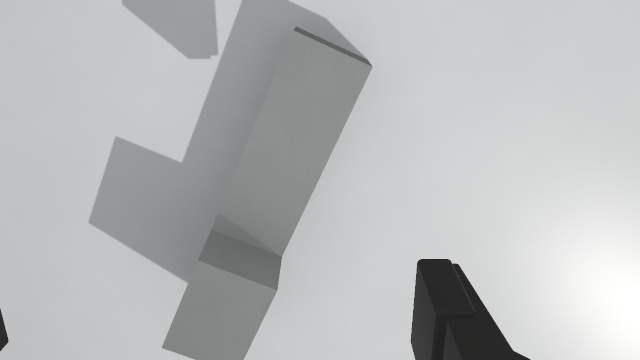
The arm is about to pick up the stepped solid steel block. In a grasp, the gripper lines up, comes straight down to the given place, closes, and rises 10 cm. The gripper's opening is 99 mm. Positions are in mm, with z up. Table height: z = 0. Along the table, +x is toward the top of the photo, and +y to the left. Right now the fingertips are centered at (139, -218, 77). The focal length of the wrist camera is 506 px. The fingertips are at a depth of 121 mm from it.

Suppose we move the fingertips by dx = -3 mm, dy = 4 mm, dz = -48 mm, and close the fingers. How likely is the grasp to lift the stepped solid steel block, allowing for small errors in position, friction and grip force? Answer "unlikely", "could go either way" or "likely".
unlikely

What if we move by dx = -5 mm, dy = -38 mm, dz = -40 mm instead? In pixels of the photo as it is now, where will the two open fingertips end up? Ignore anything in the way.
(199, 239) and (510, 240)
